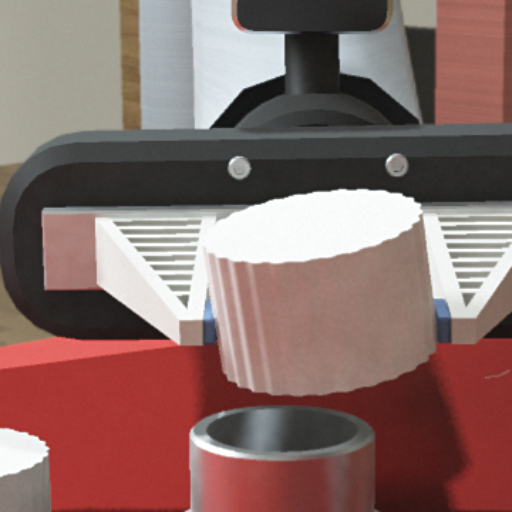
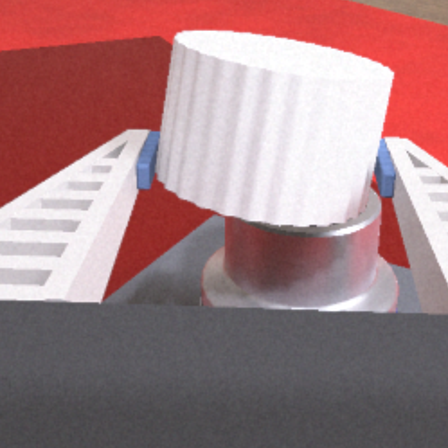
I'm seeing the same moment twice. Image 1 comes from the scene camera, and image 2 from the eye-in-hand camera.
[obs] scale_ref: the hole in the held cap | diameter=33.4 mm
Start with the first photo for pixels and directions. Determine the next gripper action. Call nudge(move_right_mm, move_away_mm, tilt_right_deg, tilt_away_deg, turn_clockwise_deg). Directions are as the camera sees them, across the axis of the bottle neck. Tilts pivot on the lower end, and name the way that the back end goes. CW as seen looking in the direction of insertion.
nudge(-8.5, -15.6, 8, 7, 0)
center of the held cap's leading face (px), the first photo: (329, 352)
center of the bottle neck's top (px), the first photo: (281, 429)
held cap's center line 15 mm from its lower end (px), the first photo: (318, 275)
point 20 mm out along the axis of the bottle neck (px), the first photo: (280, 318)
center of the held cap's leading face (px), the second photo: (261, 183)
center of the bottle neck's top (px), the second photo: (303, 196)
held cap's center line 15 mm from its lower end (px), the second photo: (275, 105)
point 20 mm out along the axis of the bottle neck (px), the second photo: (307, 105)
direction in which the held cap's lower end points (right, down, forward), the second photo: [-0.16, 0.96, 0.21]
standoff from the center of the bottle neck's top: 9.9 mm
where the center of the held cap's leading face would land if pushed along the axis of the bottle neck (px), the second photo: (260, 231)
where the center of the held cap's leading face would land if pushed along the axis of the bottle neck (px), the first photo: (329, 405)

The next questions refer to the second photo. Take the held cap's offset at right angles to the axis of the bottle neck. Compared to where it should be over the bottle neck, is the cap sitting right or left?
left

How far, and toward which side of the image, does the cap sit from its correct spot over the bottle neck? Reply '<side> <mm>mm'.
left 8.3mm
